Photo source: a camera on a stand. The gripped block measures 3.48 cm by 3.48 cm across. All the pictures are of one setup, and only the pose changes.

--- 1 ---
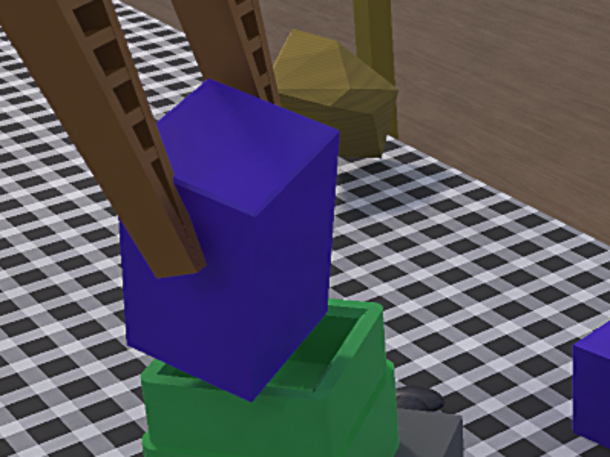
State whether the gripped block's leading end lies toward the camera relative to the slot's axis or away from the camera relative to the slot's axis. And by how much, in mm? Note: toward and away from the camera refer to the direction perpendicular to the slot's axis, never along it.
7.2 mm toward

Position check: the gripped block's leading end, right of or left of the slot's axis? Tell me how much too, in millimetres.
8.7 mm left

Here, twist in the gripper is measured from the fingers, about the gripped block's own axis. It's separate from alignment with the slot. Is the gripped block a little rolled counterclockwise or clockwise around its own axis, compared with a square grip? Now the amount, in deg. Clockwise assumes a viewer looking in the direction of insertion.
2° clockwise

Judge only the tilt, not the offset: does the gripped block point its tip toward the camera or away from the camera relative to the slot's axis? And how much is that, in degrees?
17° away

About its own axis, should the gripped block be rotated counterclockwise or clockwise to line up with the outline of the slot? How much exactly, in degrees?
11° counterclockwise
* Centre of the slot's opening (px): (266, 340)

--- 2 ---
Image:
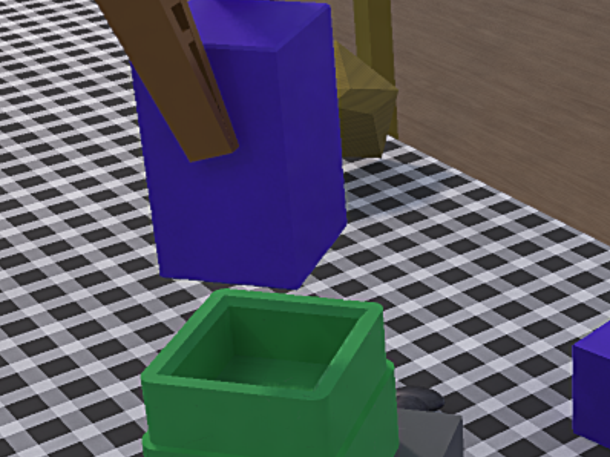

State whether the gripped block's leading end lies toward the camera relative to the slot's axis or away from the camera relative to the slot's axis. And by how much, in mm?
0.0 mm

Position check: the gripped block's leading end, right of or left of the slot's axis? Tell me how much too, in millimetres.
0.0 mm

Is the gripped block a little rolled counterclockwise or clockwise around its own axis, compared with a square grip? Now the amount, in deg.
0°

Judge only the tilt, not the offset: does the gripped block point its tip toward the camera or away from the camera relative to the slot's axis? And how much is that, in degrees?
0°

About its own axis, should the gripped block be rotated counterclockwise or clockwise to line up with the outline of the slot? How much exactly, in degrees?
0°
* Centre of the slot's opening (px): (266, 340)

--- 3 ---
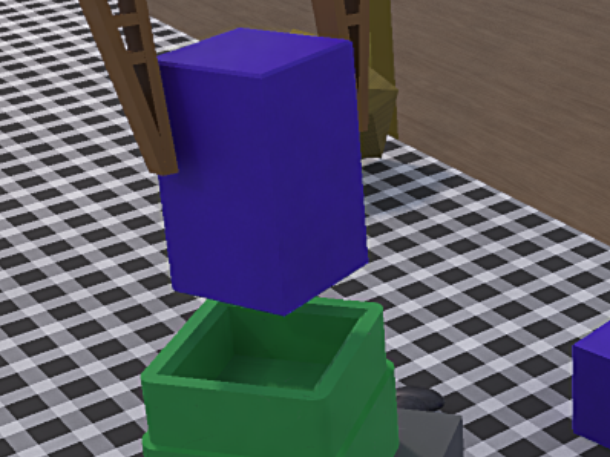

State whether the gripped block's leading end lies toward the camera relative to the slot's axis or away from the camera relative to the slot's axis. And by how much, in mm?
4.1 mm away

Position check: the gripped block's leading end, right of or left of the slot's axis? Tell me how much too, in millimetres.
3.1 mm right

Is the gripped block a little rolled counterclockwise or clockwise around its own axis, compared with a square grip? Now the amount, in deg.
29° counterclockwise

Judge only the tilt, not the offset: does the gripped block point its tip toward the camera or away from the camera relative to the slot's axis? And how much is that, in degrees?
4° toward

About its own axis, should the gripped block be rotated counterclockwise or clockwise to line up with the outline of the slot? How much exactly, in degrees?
16° counterclockwise
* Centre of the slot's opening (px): (266, 340)

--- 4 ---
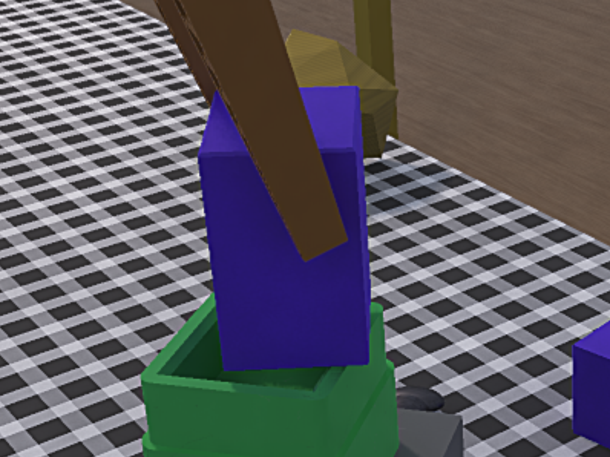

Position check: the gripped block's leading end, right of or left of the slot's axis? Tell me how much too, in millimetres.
8.8 mm right

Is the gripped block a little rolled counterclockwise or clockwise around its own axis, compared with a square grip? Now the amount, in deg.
20° clockwise

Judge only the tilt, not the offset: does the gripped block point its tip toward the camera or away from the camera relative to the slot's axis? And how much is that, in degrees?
4° away

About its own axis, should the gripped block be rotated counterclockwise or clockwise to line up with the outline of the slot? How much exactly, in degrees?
17° clockwise
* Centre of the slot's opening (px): (266, 340)
